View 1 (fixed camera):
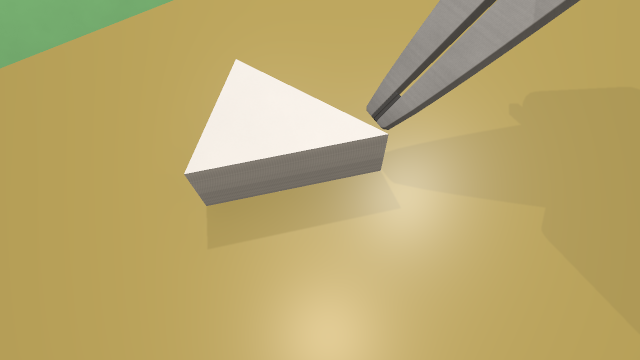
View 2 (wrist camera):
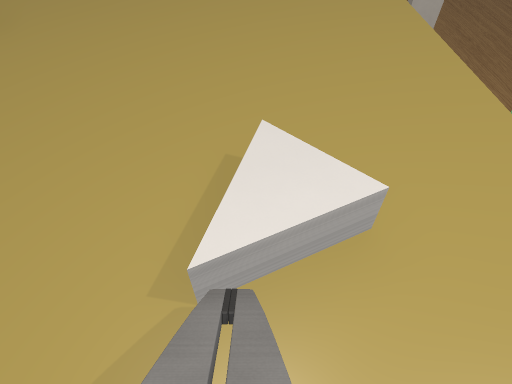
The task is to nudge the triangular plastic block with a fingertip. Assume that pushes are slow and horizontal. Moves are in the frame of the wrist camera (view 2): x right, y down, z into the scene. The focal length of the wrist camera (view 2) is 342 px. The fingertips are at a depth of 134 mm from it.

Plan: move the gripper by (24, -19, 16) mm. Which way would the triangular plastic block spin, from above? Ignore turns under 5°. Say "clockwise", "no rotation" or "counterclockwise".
no rotation

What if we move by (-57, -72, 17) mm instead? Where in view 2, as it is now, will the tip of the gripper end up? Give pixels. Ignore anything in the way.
(105, 119)
